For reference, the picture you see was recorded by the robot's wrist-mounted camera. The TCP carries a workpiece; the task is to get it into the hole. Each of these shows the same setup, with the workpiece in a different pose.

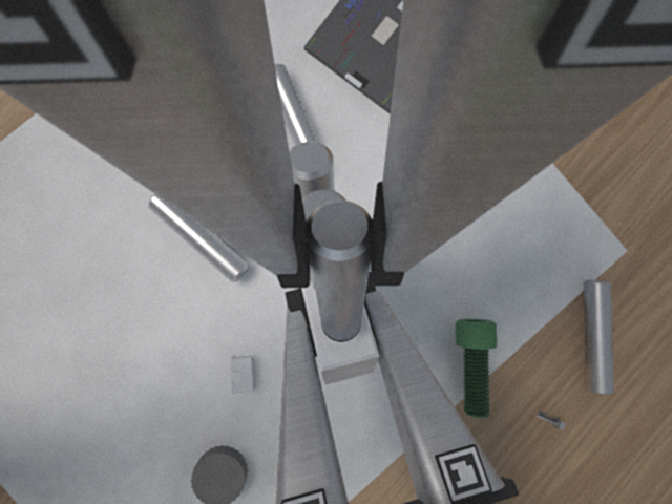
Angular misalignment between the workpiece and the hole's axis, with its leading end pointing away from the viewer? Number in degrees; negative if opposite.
0

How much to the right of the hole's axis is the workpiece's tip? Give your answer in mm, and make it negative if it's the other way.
0

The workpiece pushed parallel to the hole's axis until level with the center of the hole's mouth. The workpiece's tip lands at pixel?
x=341, y=322

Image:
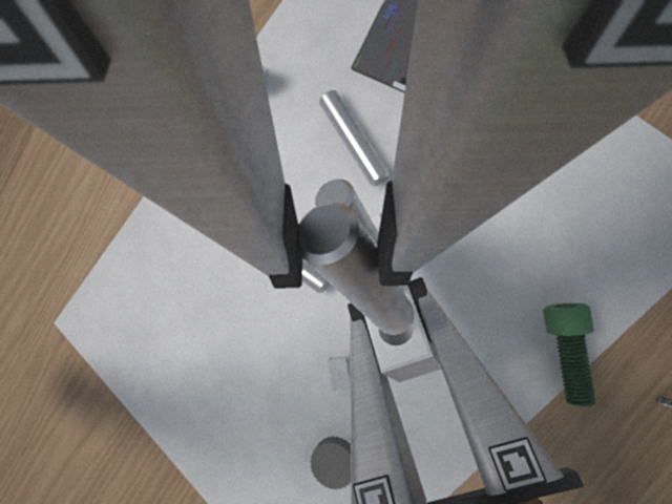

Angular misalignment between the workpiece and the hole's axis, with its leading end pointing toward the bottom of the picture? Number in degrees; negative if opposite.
0

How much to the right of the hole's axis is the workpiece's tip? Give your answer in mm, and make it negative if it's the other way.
+5

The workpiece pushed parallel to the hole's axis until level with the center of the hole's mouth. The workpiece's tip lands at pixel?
x=405, y=328

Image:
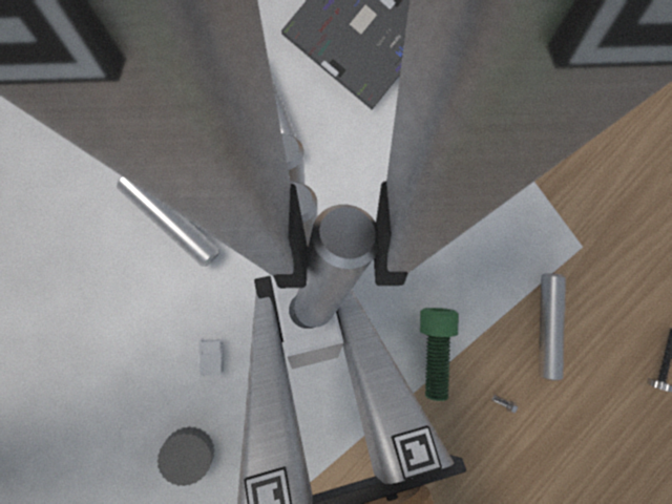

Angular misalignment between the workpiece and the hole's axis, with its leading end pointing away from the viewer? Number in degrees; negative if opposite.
+3

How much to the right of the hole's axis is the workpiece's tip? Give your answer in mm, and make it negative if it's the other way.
+3

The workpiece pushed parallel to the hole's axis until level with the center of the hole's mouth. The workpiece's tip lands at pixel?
x=314, y=311

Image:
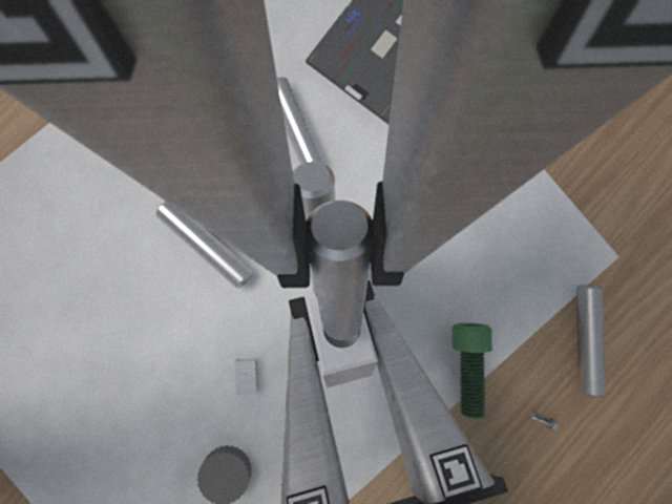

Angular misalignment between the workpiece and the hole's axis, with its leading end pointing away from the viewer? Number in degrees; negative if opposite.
0

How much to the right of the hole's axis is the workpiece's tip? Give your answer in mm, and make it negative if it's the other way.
0

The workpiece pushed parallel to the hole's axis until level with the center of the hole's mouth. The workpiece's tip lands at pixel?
x=341, y=329

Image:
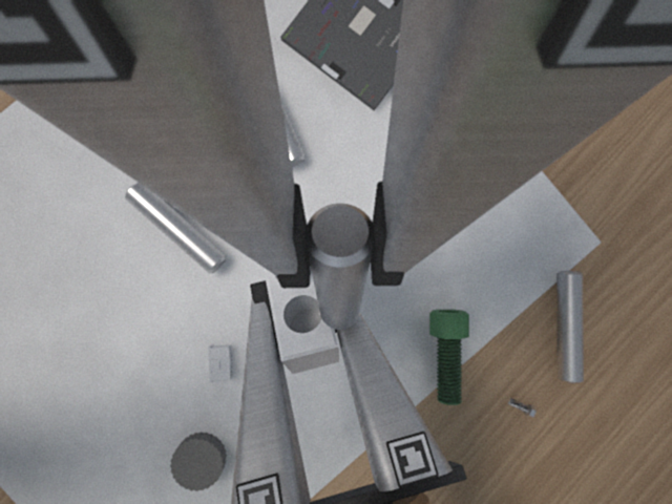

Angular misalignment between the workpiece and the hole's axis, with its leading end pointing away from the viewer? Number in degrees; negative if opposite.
+3

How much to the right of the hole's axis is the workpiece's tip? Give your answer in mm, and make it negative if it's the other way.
+18

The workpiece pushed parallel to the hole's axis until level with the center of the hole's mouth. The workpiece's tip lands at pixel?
x=339, y=312

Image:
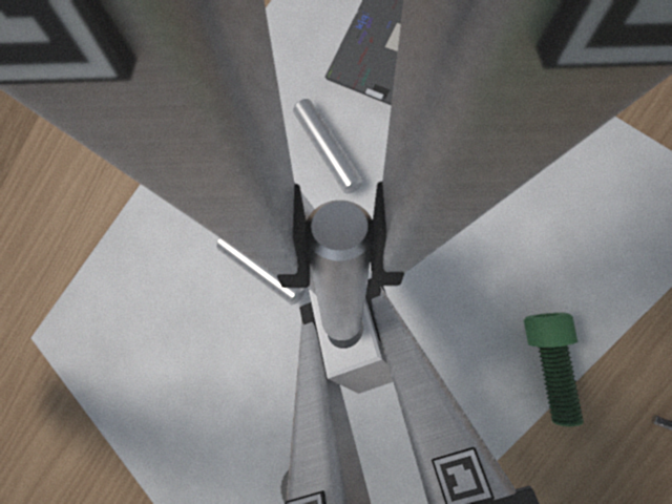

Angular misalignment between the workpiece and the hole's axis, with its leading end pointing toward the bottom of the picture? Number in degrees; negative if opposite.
-3

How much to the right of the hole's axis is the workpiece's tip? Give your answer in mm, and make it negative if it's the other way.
+1

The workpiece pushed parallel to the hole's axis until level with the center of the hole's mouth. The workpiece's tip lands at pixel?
x=347, y=326

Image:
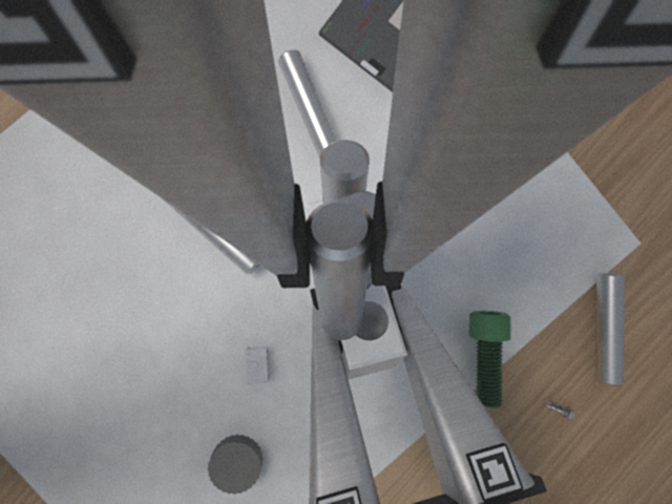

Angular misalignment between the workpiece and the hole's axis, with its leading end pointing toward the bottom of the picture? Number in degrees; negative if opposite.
+3

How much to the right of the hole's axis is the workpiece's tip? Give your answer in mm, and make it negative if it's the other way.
-13

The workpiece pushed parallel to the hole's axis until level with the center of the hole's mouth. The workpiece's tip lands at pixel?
x=341, y=321
